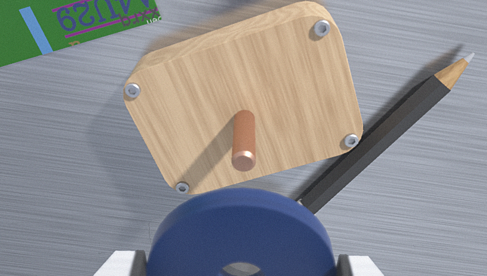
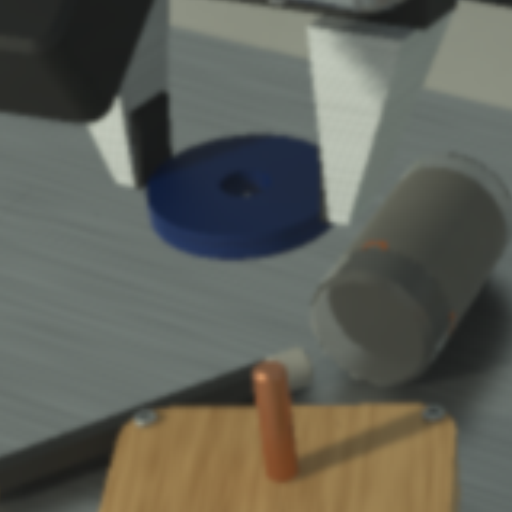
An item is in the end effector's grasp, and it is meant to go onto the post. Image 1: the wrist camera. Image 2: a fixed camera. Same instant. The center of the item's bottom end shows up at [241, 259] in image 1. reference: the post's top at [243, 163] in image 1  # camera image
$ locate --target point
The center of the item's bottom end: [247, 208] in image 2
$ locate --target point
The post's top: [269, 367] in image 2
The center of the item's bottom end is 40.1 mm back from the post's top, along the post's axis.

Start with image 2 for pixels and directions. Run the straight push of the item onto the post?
Yes. It's lined up and straight, so push it straight on.
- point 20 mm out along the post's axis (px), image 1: [242, 205]
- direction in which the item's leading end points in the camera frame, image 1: [0.01, -0.50, 0.86]
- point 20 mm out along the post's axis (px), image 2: [259, 289]
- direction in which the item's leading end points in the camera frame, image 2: [0.04, 0.78, 0.62]
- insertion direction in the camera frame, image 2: [0.04, 0.78, 0.62]
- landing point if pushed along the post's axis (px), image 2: [267, 369]
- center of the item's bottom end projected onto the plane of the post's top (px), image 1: [243, 161]
